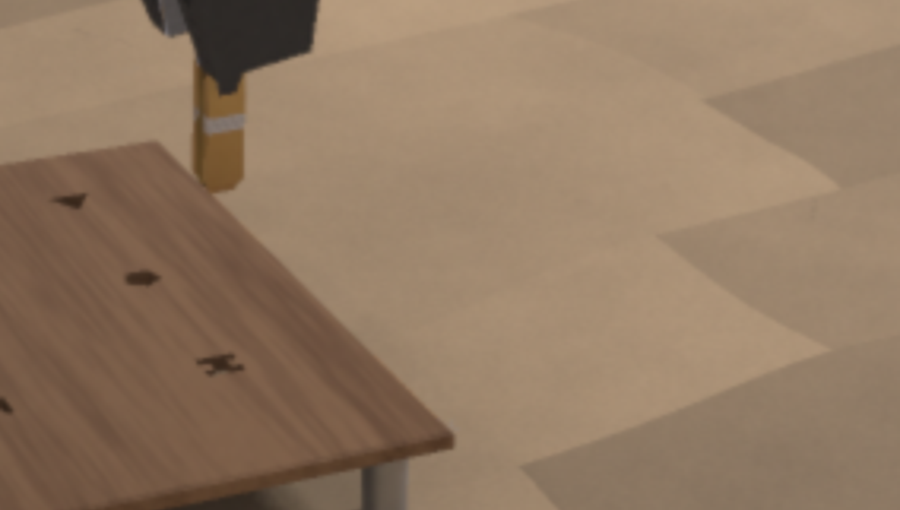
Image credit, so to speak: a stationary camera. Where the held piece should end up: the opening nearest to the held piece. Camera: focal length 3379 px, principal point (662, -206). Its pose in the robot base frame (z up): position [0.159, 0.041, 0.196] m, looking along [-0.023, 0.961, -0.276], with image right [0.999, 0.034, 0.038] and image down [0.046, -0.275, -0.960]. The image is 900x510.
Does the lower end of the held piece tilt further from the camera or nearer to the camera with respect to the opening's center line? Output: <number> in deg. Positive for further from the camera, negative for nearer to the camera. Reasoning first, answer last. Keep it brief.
If it were straight, the held piece would be seen about 67° from end-on
It's seen about 65° from end-on
Its top leans 67 - 65 = 2° nearer to the camera, so its lower end points further from the camera
=> 2
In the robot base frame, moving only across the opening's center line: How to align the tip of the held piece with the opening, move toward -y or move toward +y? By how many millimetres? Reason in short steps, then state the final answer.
Move to the right ≈ 0.4 mm, along [0.99, 0.16, 0.00]
Move further from the camera ≈ 1.2 mm, along [-0.16, 0.99, 0.00]
y: 0.4 × 0.16 + 1.2 × 0.99 = 1.3 mm
=> +y, 1.3 mm
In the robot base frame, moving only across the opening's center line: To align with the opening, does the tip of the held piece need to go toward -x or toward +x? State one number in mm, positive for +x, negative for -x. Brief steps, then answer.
Move to the right ≈ 0.4 mm, along [0.99, 0.16, 0.00]
Move further from the camera ≈ 1.2 mm, along [-0.16, 0.99, 0.00]
x: 0.4 × 0.99 + 1.2 × -0.16 = 0.2 mm
=> 0.2
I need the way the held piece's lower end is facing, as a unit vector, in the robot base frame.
[-0.03, 0.04, -1.00]
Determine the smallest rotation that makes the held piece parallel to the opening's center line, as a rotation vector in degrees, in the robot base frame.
[-2, -1, 0]
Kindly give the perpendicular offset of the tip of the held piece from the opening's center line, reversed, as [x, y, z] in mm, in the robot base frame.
[0.2, 1.3, 0.0]
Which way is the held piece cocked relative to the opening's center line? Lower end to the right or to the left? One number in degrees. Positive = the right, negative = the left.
-1
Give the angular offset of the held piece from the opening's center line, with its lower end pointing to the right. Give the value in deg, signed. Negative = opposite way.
-1
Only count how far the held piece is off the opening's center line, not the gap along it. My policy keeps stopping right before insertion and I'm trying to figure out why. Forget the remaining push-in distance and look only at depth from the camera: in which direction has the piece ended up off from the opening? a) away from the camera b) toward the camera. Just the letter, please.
b
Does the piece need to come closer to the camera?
No.
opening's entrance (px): (220, 364)
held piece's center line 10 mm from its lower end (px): (219, 101)
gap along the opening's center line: 21.3 mm
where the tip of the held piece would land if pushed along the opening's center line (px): (217, 369)
